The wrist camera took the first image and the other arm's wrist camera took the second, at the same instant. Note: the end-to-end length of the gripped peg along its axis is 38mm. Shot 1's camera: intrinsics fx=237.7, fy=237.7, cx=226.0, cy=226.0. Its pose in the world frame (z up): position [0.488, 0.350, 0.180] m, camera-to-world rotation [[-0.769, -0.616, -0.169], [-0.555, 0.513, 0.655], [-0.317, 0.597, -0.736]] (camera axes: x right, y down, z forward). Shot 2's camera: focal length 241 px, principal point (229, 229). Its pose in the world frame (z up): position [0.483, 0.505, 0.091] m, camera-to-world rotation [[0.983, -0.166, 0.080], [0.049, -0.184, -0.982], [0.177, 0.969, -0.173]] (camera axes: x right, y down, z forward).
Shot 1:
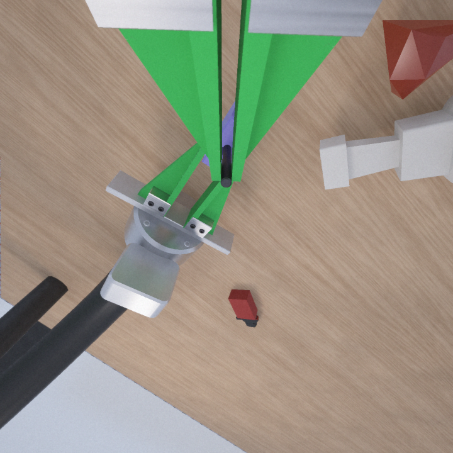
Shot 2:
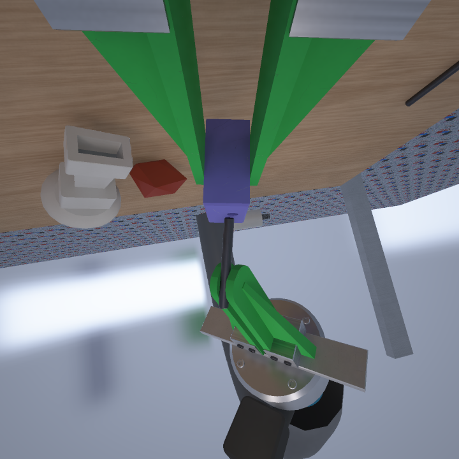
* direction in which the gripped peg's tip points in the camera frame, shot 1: [0.01, -0.61, 0.80]
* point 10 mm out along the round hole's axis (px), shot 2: (232, 238)
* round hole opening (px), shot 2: (232, 214)
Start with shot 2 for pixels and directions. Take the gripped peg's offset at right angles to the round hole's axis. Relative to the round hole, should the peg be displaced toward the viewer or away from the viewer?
Toward the viewer
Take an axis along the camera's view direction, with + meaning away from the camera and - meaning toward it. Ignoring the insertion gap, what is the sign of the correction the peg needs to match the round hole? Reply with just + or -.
-
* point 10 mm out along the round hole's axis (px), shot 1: (218, 161)
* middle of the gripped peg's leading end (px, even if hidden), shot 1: (227, 148)
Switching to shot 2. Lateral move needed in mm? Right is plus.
1 mm
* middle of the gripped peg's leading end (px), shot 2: (229, 217)
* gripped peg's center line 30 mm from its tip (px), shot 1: (226, 174)
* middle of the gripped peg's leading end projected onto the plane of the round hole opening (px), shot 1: (227, 147)
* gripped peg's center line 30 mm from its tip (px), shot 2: (224, 289)
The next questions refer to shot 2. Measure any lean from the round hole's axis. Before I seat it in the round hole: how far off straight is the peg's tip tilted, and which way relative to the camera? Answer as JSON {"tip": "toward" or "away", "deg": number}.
{"tip": "toward", "deg": 11.6}
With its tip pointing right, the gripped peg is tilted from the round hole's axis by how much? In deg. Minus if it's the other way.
2.9
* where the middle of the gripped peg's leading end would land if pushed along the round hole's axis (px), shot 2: (229, 216)
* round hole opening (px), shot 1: (222, 151)
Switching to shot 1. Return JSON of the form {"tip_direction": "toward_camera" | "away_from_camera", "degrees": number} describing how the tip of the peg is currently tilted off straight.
{"tip_direction": "away_from_camera", "degrees": 10.7}
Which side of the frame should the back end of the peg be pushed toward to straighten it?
Left
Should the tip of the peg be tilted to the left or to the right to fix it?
The tip should be tilted to the right.
